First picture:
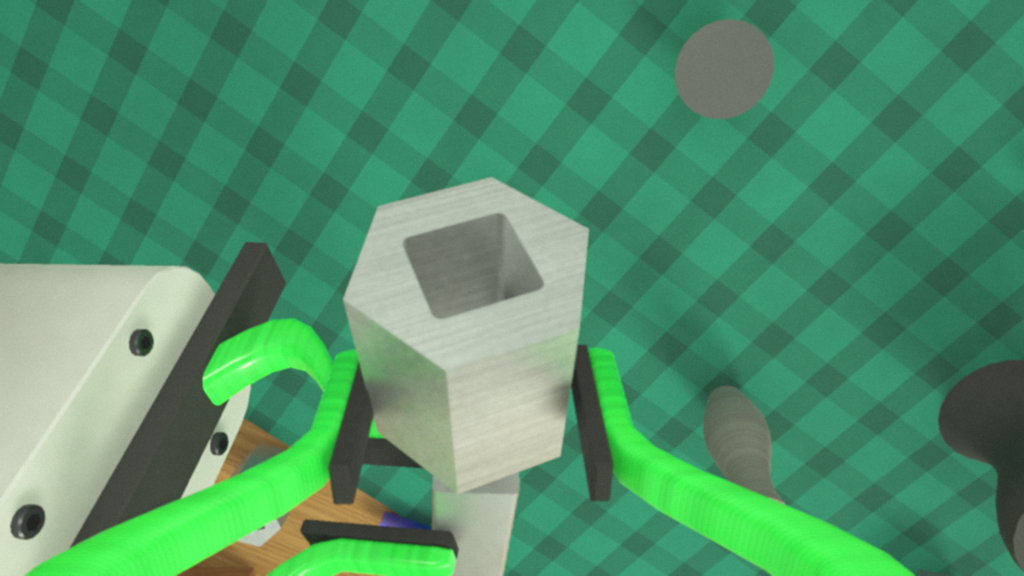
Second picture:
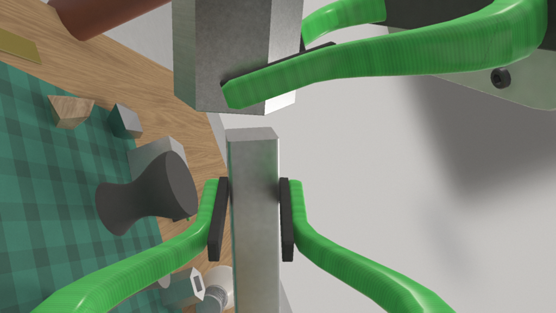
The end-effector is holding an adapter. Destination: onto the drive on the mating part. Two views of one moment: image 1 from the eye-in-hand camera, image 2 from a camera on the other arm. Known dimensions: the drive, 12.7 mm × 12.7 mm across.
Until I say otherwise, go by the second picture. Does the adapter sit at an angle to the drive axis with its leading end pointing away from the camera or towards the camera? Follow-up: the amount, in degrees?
Away, 4 degrees
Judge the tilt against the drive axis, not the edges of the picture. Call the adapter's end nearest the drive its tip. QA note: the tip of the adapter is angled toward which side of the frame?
Left
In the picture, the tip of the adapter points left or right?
left
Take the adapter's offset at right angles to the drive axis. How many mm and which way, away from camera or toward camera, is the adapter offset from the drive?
0.9 mm toward the camera.
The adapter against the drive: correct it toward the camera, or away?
away
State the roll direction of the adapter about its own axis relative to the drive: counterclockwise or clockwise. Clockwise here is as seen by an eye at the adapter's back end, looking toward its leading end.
Counterclockwise
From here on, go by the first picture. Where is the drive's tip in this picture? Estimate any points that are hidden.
(476, 454)
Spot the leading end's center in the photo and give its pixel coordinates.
(476, 399)
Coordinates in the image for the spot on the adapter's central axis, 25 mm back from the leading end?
(472, 288)
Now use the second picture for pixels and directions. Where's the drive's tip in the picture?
(250, 133)
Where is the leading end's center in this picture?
(234, 100)
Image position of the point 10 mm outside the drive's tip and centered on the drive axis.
(249, 95)
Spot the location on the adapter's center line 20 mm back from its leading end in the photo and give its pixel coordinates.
(237, 14)
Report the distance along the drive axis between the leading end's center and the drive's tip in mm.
9.0 mm
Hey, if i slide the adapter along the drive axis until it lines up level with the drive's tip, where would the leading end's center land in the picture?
(236, 135)
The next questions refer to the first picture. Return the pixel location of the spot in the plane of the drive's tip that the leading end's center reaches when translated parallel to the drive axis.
(473, 432)
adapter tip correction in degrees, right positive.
-4
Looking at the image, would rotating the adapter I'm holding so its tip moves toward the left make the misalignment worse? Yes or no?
No
